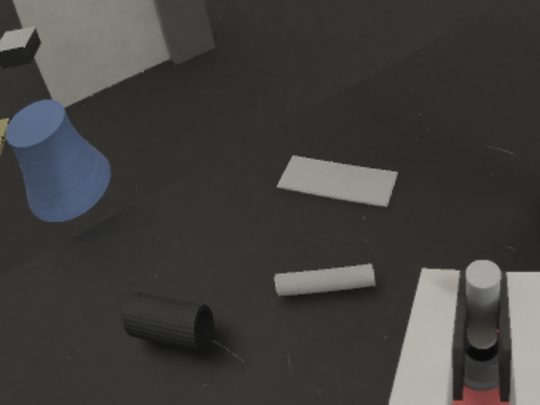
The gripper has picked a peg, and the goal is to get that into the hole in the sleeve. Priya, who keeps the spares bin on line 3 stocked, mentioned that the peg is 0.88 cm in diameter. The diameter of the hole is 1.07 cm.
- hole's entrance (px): (481, 347)
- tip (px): (482, 336)
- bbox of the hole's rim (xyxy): [464, 332, 499, 361]
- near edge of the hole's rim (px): (481, 361)
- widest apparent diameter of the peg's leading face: 29 px
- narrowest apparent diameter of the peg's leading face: 24 px
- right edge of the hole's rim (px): (499, 347)
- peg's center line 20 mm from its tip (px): (482, 307)
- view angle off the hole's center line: 24°
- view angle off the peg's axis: 26°
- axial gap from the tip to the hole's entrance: 4.4 mm
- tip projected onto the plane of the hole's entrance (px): (482, 342)

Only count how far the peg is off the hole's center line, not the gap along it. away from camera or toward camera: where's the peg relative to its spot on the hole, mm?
away from camera, 1.7 mm

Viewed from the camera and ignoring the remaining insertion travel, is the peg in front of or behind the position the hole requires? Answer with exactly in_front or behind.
behind

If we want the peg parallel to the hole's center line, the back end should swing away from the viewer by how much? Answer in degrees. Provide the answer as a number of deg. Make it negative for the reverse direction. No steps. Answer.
0
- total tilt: 0°
